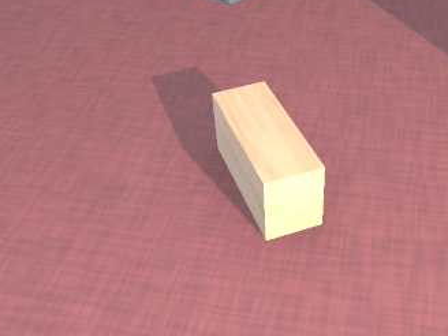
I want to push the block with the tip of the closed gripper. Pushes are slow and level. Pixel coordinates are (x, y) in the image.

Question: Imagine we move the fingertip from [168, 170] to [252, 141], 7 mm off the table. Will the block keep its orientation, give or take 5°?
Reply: No.
